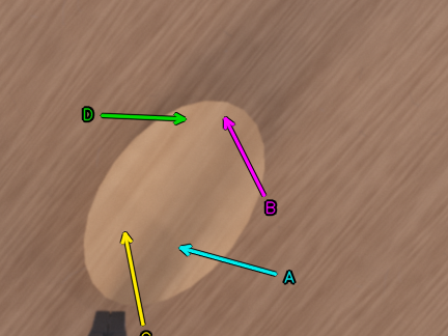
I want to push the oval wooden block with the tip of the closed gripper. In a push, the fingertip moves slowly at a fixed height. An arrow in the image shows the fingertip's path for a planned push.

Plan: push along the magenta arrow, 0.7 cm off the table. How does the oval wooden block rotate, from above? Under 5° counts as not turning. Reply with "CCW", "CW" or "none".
CCW
